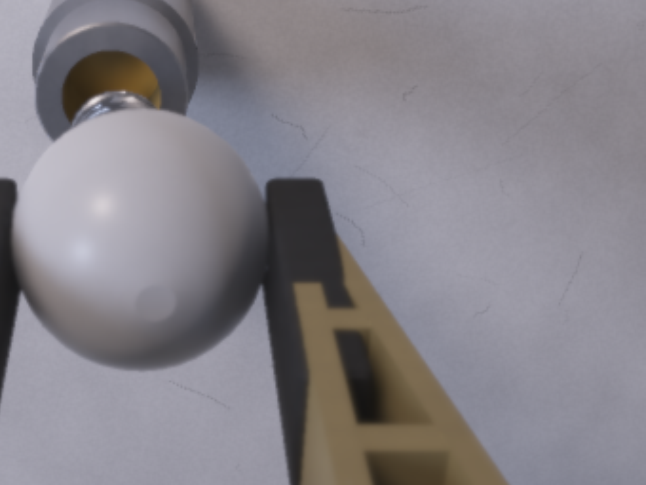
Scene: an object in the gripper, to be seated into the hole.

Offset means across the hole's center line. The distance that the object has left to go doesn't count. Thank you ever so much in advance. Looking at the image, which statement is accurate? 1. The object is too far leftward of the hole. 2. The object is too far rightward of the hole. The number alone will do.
2
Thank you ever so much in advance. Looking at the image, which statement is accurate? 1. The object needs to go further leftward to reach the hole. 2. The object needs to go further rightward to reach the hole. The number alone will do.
1
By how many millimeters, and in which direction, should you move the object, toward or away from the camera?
3 mm toward the camera
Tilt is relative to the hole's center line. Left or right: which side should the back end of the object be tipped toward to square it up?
Left
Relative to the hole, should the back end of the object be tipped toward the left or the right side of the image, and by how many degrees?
Toward the left side, 6.8 degrees
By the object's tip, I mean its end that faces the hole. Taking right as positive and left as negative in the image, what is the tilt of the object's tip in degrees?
-6.8°
